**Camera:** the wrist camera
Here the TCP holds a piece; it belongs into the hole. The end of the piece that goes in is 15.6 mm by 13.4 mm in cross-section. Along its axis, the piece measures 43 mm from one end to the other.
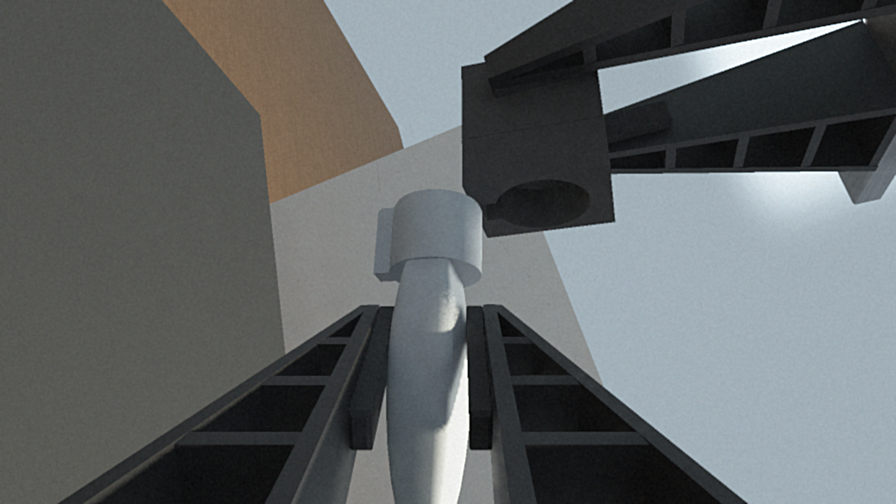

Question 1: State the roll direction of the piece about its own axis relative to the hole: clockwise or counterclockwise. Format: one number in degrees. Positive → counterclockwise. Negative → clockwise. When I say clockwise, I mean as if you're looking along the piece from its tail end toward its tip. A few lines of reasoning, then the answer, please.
Across its tip, its midline runs from x=391, y=212 to x=486, y=206
Matched to the hole, that would run from x=392, y=214 to x=485, y=204
So it's rolled about 4° clockwise
=> -4
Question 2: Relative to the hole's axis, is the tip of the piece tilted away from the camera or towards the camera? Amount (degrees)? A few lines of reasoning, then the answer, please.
Tip at x=437, y=209
30 mm back along its center line: x=430, y=410
If it were straight, that would be at x=435, y=408
The difference has a component of 2.5 px away from the camera
At about 1.83 px/mm, that's 2.5 / 1.83 = 1.4 mm
Its tail end leans asin(1.4 / 30) = 3° that way, so its tip points towards the camera
=> towards, 3°
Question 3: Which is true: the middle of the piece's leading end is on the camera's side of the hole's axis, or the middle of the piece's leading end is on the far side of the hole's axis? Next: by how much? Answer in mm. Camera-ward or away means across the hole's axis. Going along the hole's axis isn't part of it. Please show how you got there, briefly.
Tip at x=437, y=209, hole at x=542, y=205
Gap along the axis ≈ 3.3 mm
Pushed straight in, it lands at x=438, y=190
Its miss has a component of 18.4 px towards the camera
Scale that way ≈ 3.29 px/mm
Offset = 18.4 / 3.29 = 5.6 mm
=> camera's side, 5.6 mm
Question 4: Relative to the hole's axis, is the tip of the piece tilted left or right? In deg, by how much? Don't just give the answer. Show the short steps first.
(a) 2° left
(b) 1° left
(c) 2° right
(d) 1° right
Tip at x=437, y=209
30 mm back along its center line: x=430, y=410
If it were straight, that would be at x=435, y=408
The difference has a component of 6.4 px left
At about 7.55 px/mm, that's 6.4 / 7.55 = 0.8 mm
Its tail end leans asin(0.8 / 30) = 2° that way, so its tip points right
=> c
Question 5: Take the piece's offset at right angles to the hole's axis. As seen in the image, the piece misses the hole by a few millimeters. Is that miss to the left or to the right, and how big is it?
To the left, 16.3 mm
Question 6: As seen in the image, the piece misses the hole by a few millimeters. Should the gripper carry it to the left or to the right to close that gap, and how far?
To the right, 16.3 mm
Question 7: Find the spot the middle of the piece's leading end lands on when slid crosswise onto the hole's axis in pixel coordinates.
x=543, y=223
